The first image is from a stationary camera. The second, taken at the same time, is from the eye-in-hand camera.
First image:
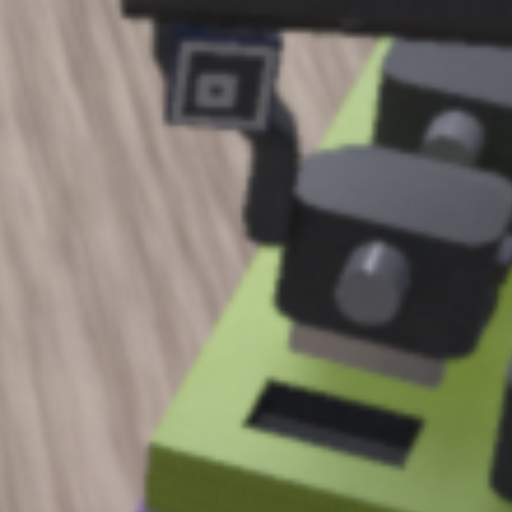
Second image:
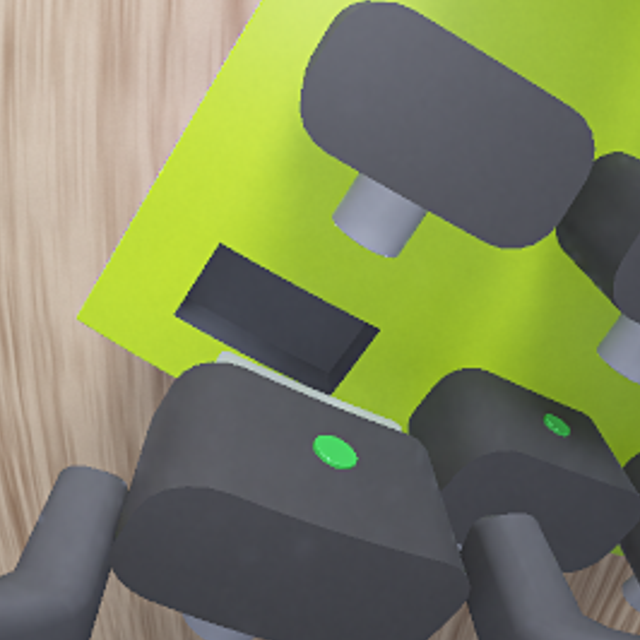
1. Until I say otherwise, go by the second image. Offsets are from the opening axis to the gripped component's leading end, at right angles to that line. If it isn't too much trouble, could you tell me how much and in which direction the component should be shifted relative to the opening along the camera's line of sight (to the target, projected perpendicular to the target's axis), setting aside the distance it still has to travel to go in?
5 mm toward the camera
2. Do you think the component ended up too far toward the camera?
No
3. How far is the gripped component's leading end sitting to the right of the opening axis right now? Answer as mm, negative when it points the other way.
4
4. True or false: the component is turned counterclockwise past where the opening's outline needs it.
True
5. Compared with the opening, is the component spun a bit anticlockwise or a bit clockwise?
anticlockwise
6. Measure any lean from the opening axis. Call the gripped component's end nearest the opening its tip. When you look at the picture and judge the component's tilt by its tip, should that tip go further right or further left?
The tip should go further right.
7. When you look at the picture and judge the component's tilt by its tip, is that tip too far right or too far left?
The tip is too far left.
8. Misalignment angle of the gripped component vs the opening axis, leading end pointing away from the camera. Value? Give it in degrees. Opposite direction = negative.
1
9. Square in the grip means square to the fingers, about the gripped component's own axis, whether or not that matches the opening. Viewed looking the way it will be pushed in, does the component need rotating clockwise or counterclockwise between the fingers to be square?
counterclockwise
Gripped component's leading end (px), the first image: (370, 351)
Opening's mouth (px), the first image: (334, 422)
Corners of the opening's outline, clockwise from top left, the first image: (267, 377), (427, 418), (403, 470), (240, 426)
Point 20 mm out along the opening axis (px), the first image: (346, 333)
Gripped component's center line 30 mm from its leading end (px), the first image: (399, 207)
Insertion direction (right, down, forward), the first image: [-0.01, 0.77, 0.63]
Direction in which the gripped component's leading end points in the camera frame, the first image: [-0.06, 0.78, 0.62]
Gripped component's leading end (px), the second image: (290, 420)
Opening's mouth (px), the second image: (276, 324)
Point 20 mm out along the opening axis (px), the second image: (267, 389)
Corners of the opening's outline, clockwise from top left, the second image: (219, 241), (381, 329), (329, 397), (173, 315)
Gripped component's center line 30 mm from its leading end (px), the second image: (293, 573)
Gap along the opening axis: 20 mm
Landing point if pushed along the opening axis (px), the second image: (295, 353)
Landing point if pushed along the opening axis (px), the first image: (358, 440)
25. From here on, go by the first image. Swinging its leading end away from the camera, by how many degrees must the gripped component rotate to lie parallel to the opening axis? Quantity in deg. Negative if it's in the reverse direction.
2
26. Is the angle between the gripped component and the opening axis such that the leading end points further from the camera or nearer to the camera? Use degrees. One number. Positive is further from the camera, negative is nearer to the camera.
-2
